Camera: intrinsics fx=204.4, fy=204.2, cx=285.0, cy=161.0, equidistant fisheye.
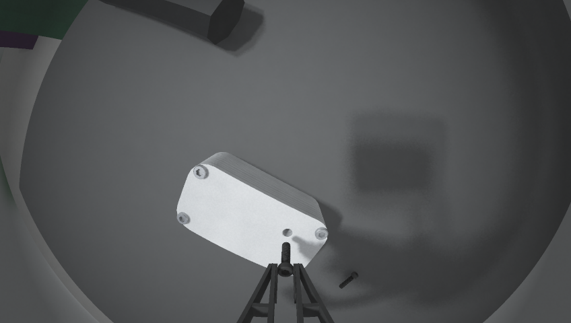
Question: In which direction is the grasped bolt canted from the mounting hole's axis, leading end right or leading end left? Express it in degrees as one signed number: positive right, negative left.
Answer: 1

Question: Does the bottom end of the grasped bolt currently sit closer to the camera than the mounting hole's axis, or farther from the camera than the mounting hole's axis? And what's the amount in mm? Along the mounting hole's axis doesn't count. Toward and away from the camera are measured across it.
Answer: Farther, 0.7 mm
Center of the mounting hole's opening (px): (287, 233)
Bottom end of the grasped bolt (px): (286, 245)
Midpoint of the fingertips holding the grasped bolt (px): (285, 268)
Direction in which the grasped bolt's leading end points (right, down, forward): [0.02, -0.26, 0.97]
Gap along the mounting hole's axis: 9.1 mm
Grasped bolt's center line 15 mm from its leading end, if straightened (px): (286, 266)
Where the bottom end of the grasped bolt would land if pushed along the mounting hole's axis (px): (286, 234)
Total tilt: 2°
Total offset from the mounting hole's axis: 1.1 mm
